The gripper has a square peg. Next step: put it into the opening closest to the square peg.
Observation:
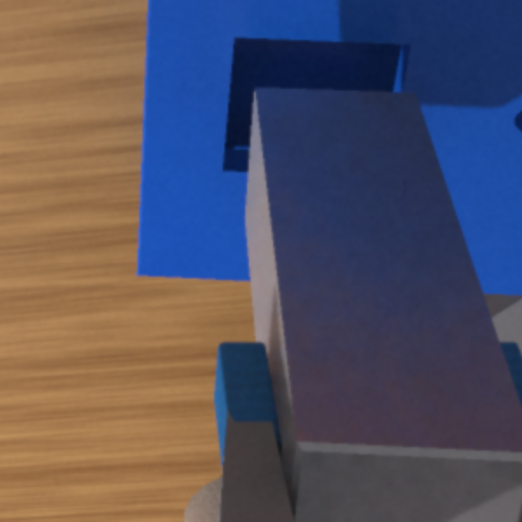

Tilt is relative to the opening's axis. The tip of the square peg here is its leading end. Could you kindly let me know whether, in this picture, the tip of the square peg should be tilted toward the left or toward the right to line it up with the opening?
The tip should be tilted toward the right.

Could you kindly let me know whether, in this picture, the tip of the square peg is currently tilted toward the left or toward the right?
The tip is tilted toward the left.

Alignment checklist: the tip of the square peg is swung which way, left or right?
left

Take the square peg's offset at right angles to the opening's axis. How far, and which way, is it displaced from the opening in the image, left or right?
1.1 mm right

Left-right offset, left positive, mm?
-1.1 mm

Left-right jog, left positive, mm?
1.1 mm

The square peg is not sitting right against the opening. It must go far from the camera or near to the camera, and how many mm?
Near to the camera, by 0.9 mm.

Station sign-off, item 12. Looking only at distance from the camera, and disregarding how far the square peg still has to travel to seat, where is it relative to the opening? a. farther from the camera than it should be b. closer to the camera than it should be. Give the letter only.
a

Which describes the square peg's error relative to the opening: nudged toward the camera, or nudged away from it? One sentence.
It's nudged away from the camera.

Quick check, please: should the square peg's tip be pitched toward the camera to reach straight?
Yes
